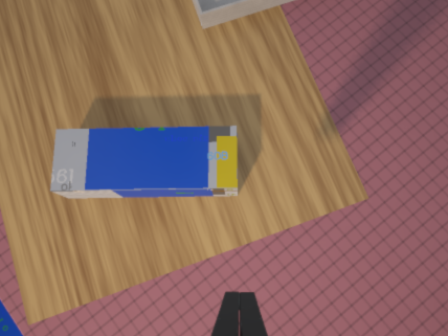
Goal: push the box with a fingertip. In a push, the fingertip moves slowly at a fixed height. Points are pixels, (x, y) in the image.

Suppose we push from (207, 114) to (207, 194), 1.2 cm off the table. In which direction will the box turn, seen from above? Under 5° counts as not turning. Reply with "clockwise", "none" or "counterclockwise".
clockwise
